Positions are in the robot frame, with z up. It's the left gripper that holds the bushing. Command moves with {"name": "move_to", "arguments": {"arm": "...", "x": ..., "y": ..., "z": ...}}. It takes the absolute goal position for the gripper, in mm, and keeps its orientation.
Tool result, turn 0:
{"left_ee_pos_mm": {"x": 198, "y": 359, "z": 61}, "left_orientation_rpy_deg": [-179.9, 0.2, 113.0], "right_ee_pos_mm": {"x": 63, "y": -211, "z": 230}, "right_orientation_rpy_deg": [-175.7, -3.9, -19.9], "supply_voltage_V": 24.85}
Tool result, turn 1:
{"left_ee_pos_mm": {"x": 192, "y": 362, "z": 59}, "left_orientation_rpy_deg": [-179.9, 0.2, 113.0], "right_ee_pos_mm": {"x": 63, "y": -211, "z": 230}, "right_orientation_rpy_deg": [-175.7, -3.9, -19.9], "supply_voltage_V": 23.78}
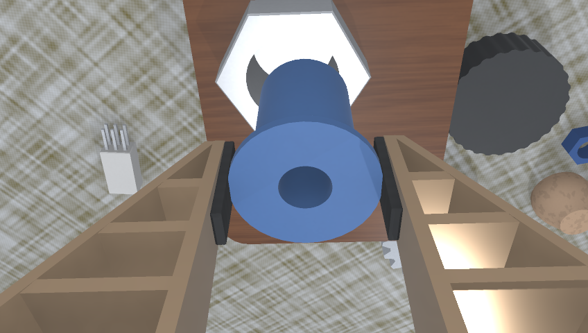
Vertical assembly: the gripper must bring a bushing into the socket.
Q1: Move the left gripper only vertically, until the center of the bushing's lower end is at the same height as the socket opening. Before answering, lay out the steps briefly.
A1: Now at {"x": 192, "y": 362, "z": 59}
Move by {"x": 0, "y": 0, "z": -6}
x: 192 + 0 = 192
y: 362 + 0 = 362
z: 59 - 6 = 53
Answer: {"name": "move_to", "arguments": {"arm": "left", "x": 192, "y": 362, "z": 53}}
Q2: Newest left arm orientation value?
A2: [-179.9, 0.2, 113.0]
